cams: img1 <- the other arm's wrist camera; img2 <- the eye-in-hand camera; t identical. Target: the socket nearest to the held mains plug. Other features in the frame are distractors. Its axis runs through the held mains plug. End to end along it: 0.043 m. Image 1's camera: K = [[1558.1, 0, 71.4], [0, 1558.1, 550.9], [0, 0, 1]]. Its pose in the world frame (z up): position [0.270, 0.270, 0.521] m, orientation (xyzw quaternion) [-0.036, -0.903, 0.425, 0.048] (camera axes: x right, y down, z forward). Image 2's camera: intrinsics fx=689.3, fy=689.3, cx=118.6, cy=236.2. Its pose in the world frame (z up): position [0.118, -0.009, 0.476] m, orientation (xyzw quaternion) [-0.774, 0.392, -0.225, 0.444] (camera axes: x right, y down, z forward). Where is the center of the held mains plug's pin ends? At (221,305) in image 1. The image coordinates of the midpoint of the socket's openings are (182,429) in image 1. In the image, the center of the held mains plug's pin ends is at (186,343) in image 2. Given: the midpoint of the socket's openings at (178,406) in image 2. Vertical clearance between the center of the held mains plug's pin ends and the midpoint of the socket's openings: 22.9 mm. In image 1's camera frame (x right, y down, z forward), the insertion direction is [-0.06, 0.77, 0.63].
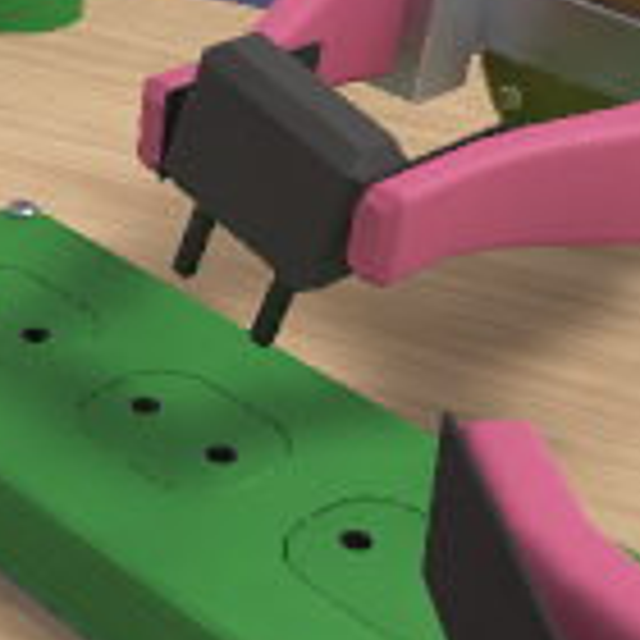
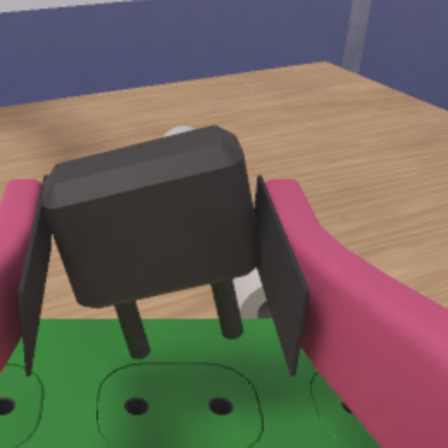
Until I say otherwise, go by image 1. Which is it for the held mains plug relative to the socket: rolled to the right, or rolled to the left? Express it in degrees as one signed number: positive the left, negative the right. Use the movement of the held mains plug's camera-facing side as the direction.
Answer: -1.4
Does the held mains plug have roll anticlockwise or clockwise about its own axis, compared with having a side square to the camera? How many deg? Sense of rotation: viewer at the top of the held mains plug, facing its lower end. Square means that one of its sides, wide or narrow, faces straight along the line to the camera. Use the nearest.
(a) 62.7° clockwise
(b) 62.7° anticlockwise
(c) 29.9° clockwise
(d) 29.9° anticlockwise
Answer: c
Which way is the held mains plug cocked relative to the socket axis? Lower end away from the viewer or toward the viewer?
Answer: away
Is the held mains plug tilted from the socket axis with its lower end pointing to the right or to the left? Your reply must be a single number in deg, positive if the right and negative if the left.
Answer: -11.7
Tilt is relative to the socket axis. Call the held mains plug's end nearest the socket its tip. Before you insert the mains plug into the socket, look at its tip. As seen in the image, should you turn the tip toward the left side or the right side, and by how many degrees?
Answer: The right side, 11.7 degrees
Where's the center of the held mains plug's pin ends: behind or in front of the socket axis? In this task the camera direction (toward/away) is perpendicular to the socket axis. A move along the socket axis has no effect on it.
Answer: behind
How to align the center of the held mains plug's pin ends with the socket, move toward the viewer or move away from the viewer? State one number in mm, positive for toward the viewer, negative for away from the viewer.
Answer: 4.8
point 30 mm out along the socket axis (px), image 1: (201,279)
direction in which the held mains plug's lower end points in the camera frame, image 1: [-0.24, 0.63, 0.74]
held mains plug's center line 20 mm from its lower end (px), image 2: (165,263)
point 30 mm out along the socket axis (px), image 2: (185,297)
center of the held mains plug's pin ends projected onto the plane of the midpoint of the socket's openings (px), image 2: (181,426)
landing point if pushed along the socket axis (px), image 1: (206,416)
